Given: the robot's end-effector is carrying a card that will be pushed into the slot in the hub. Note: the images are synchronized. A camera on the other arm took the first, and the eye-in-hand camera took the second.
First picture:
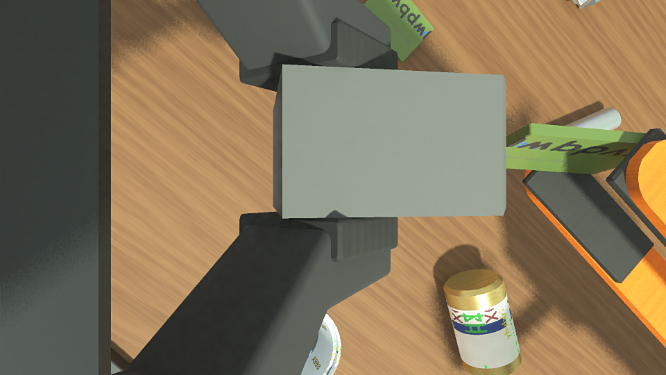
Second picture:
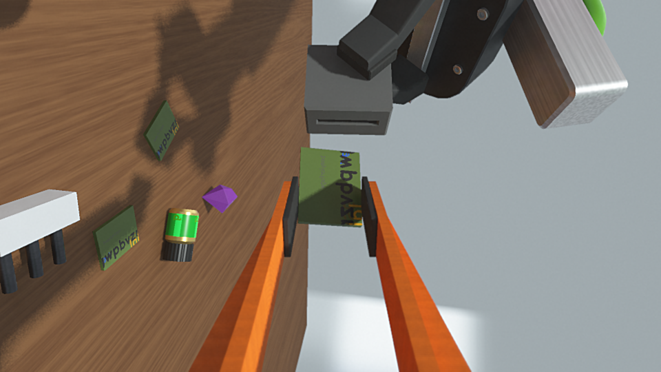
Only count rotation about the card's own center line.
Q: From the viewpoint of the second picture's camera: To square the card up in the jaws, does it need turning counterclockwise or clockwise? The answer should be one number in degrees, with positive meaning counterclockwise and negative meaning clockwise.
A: 10
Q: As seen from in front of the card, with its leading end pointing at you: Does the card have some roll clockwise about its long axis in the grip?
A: no
